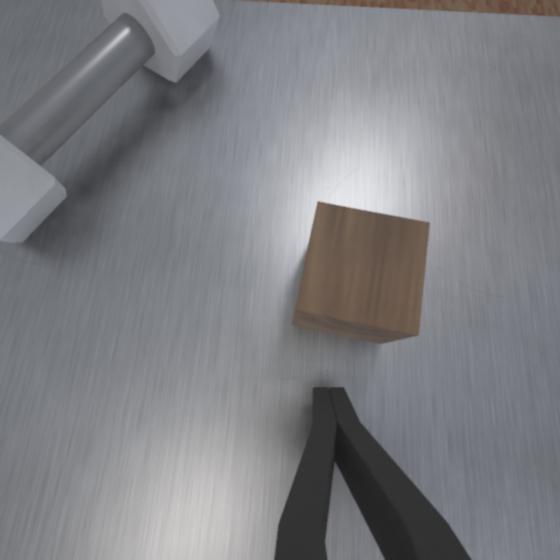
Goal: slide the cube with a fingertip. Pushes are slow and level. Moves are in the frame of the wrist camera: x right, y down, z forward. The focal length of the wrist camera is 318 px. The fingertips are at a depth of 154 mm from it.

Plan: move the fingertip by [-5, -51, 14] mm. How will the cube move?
It slides, and turns clockwise by about 25° (seen from above).

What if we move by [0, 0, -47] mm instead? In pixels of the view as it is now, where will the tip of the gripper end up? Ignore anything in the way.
[348, 460]

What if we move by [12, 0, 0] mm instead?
[353, 406]

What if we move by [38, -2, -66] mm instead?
[499, 494]

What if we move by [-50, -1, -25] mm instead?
[214, 429]
